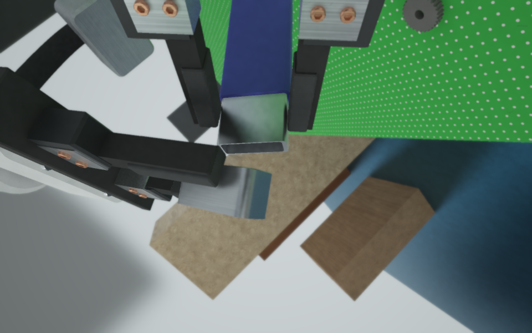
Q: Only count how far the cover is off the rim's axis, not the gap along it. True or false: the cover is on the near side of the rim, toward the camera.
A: True
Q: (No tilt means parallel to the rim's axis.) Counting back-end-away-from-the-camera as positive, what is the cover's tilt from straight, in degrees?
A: 18 degrees
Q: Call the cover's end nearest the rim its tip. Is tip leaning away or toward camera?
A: toward
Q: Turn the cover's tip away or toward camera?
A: away
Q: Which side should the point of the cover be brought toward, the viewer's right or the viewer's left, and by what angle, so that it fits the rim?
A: The viewer's left, 5°
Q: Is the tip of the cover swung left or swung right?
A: It's swung right.
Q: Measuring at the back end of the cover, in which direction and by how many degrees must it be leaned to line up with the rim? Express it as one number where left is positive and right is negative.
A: -5°
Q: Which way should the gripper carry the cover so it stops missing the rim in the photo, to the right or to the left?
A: It should carry it to the right.
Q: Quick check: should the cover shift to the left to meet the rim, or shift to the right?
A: It should shift to the right.
